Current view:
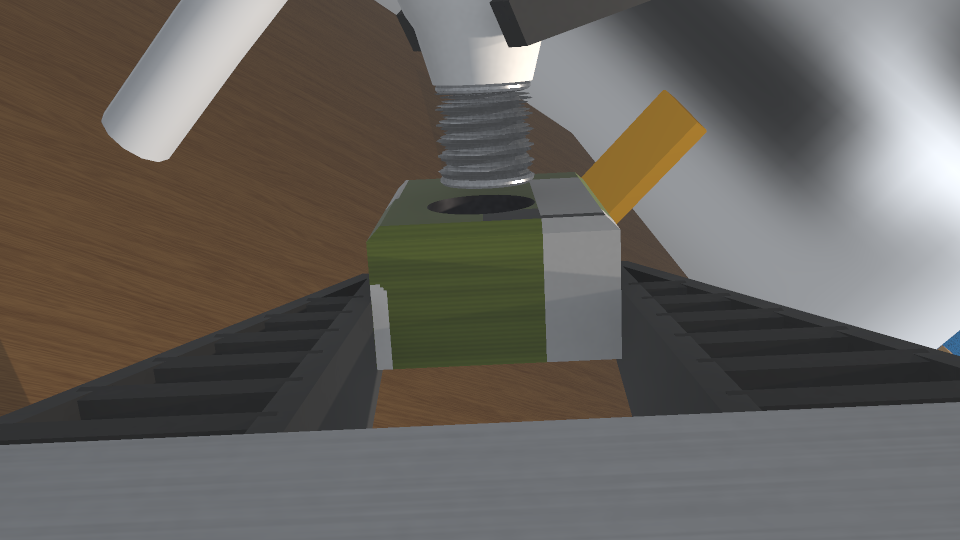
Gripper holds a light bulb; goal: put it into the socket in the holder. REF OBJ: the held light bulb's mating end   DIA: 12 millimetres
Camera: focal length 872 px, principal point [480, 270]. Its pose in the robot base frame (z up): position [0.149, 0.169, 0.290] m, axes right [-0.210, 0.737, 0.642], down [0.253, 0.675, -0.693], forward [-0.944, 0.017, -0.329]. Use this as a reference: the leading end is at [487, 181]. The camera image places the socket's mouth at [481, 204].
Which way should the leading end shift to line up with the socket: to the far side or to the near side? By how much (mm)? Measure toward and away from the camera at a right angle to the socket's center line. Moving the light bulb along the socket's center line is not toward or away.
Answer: near side, 4 mm
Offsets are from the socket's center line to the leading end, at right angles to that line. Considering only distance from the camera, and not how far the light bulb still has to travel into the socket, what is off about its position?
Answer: It is too far from the camera
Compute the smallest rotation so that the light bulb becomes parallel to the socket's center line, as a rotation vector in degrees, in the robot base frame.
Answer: [0, 0, 0]
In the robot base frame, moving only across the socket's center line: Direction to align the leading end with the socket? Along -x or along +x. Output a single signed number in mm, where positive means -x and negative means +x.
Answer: -4
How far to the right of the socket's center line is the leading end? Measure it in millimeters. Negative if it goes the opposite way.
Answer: 1
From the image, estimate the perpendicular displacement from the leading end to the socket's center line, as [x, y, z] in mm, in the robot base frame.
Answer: [3.8, -0.1, -0.1]
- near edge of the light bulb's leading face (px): [487, 188]
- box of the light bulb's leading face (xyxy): [440, 174, 533, 189]
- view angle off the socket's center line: 79.9°
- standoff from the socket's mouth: 2 mm
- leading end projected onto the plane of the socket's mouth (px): [488, 198]
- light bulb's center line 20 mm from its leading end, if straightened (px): [479, 12]
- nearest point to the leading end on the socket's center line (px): [480, 186]
